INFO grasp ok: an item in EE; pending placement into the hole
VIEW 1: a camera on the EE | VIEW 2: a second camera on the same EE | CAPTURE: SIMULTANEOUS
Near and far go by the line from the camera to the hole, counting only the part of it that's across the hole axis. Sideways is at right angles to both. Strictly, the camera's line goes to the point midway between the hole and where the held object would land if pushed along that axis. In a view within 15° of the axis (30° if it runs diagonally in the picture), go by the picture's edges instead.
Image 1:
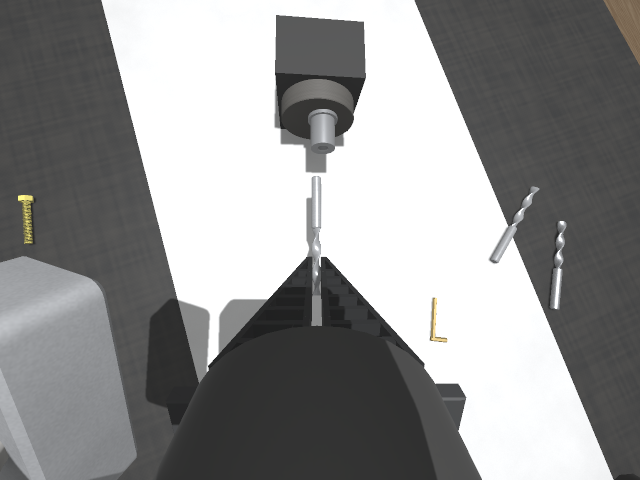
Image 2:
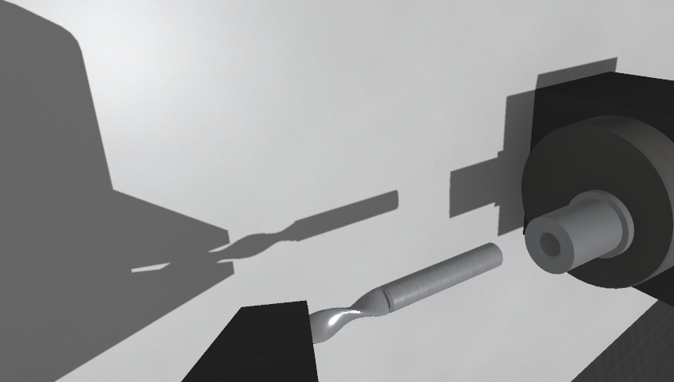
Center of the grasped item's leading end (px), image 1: (316, 177)
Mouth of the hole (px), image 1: (322, 148)
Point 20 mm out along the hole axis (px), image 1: (323, 174)
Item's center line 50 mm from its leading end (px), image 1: (316, 246)
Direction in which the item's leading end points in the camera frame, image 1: [-0.01, -0.99, 0.15]
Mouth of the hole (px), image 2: (548, 245)
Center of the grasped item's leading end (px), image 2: (495, 253)
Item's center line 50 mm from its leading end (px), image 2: (338, 318)
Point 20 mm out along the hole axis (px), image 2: (499, 266)
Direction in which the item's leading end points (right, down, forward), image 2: [0.86, -0.25, 0.44]
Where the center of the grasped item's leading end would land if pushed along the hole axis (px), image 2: (549, 231)
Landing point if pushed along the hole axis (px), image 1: (316, 148)
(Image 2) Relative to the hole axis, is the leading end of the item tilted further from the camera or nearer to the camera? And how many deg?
0°
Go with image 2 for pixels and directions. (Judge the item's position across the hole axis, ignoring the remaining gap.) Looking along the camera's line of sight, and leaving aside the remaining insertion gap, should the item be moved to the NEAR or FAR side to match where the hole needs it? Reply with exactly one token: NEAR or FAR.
FAR
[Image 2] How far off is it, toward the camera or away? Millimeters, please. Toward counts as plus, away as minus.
+3.1 mm
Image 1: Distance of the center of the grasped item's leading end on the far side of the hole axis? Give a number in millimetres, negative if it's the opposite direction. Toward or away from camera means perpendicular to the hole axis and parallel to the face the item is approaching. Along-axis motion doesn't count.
-0.4
